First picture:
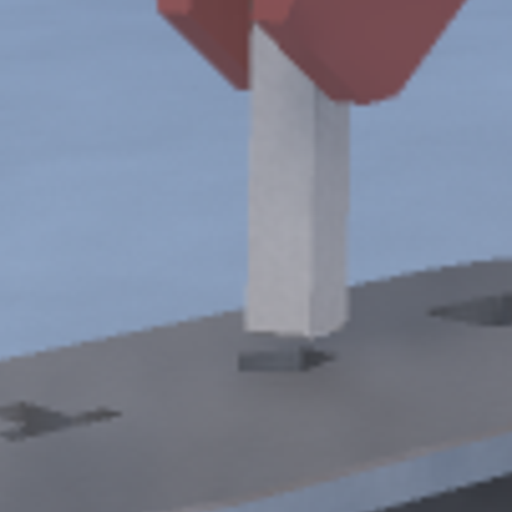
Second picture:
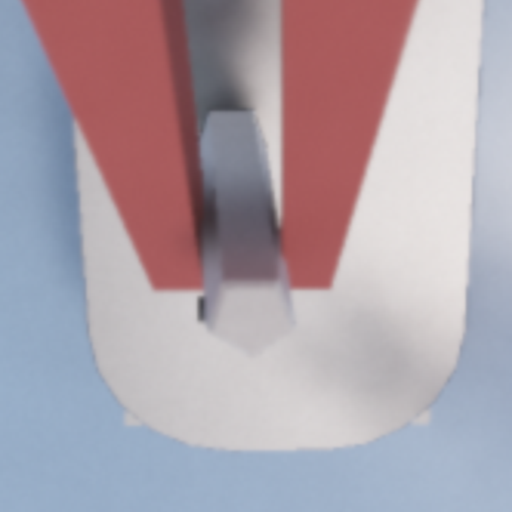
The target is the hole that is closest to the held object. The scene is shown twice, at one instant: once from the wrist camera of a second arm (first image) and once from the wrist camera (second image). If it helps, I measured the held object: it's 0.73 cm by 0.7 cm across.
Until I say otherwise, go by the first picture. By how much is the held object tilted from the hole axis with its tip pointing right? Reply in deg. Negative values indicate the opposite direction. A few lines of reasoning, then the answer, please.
Tip at (291, 329)
10 mm back along its center line: (293, 191)
If it were straight, that would be at (283, 191)
The difference has a component of 10.6 px right
At about 14.35 px/mm, that's 10.6 / 14.35 = 0.7 mm
Its tail end leans asin(0.7 / 10) = 4° that way, so its tip points left
Answer: -4
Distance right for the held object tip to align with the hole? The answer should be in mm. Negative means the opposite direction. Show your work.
Tip at (291, 329), hole at (284, 359)
Gap along the axis ≈ 2.1 mm
Pushed straight in, it lands at (292, 358)
Its miss has a component of 8.7 px right
Scale that way ≈ 14.23 px/mm
Offset = 8.7 / 14.23 = 0.6 mm
Answer: -0.6
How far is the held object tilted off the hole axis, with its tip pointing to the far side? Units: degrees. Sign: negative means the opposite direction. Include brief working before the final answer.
If it were straight, the held object would be seen about 77° from end-on
It's seen about 77° from end-on
Its tail end leans 77 - 77 = 0°
Answer: 0
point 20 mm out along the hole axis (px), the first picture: (268, 81)
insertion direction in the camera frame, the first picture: [0.05, 0.99, 0.16]
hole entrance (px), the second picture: (231, 136)
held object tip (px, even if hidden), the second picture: (231, 137)
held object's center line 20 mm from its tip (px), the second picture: (239, 207)
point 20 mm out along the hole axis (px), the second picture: (227, 215)
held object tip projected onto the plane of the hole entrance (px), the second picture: (232, 130)
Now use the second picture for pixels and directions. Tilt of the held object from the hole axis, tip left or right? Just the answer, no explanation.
left
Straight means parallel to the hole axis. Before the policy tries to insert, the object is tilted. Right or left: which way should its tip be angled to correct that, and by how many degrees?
Right, 3 degrees
